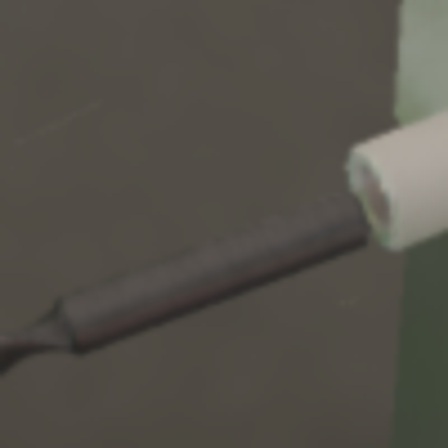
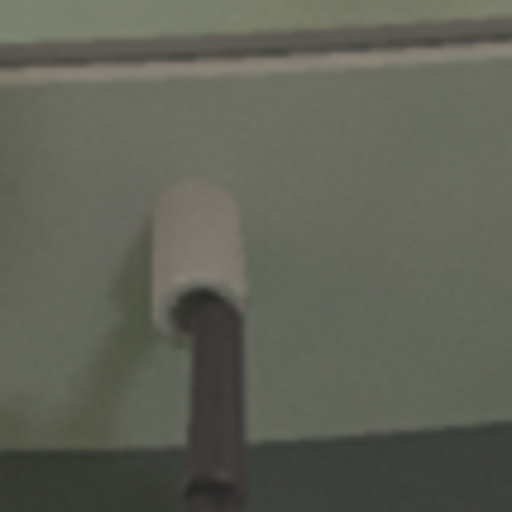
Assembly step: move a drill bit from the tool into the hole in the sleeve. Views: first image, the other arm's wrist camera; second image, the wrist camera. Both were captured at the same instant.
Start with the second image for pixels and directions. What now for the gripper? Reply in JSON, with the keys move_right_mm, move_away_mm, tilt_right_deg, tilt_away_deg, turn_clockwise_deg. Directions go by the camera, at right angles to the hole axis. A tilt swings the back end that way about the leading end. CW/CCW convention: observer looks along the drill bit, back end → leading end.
{"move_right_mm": -1.9, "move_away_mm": 0.8, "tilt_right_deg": 3, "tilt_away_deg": -2, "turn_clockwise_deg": 0}
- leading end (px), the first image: (360, 216)
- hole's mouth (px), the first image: (372, 199)
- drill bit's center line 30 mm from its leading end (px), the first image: (70, 326)
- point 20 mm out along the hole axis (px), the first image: (188, 274)
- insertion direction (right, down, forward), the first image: [0.88, -0.34, 0.35]
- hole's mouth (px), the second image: (201, 316)
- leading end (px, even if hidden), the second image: (218, 320)
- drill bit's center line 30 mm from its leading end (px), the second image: (216, 492)
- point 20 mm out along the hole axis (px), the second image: (207, 418)
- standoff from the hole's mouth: 2.4 mm
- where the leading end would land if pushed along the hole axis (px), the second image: (217, 308)
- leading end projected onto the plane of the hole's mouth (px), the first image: (382, 207)

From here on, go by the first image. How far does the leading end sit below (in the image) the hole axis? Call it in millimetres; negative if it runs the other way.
+1.1
